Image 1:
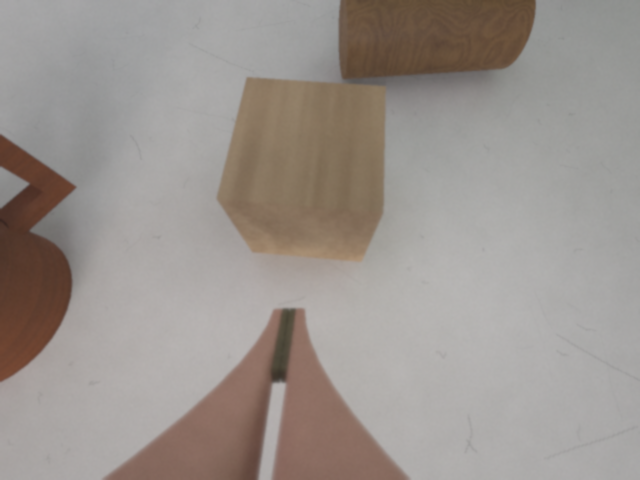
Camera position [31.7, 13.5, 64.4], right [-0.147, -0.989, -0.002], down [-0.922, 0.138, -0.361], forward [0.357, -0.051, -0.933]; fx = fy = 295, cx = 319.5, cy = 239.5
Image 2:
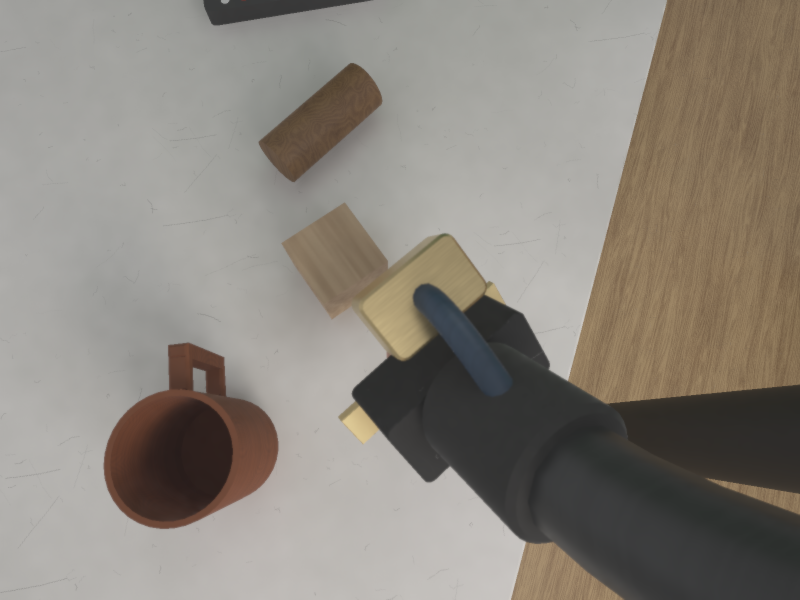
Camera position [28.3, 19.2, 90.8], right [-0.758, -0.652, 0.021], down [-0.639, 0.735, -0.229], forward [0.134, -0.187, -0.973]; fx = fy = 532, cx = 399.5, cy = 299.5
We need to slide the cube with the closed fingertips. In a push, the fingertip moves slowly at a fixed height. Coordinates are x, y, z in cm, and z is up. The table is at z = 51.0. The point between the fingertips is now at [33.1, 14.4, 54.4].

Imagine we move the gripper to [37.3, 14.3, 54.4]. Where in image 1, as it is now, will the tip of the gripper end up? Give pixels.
[279, 201]

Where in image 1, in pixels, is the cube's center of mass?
[310, 179]

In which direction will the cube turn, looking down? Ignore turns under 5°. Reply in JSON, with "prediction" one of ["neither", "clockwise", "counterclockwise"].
{"prediction": "clockwise"}
